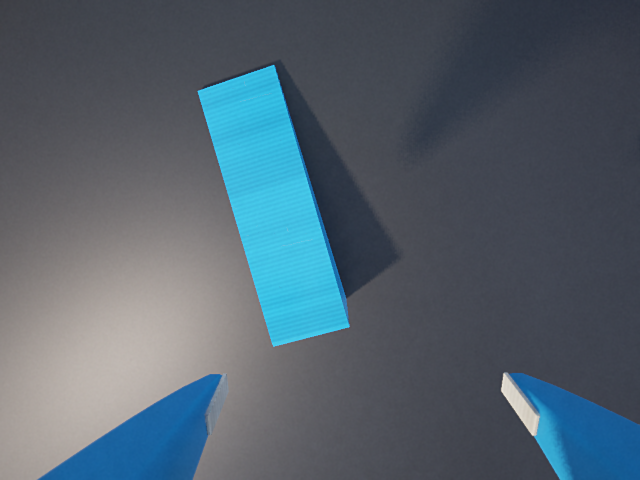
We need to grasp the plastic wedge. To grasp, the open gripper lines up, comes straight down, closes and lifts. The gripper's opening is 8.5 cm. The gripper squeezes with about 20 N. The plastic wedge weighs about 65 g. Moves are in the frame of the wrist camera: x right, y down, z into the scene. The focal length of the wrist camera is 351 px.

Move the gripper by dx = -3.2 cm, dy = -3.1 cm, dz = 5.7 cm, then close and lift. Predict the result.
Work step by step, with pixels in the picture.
Open fingertips: (193, 269) and (371, 267)
Their height above the table: 1.7 cm
Way in: clear.
The fingers overlap it by 0.9 cm from their tips.
Width at the pads: 3.8 cm
Once gripped, the pads press on it about 10° from head-on.
Weight: about 65 g
Center of mass: (286, 238), 1.3 cm horizontally from the middle of where it's gripped
The pads can hold that.
Answer: It's held firmly, and lifts cleanly.

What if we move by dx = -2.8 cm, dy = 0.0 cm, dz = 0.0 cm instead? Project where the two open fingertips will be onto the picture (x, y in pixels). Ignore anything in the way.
(139, 382) and (411, 381)

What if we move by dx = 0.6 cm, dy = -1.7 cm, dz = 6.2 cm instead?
(272, 297) and (447, 295)

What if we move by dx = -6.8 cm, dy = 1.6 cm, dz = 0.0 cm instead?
(11, 434) and (280, 434)
